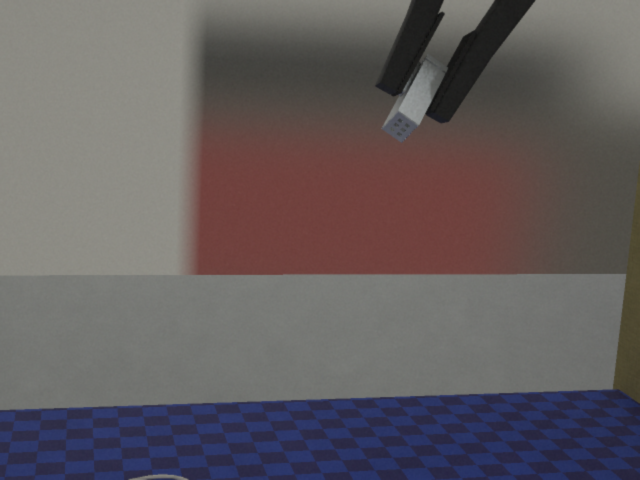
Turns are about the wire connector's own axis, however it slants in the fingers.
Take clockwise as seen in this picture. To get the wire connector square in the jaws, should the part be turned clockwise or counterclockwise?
Counterclockwise
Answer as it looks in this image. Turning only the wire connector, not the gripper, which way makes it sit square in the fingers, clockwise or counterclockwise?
Counterclockwise
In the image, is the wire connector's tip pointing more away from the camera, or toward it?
Toward
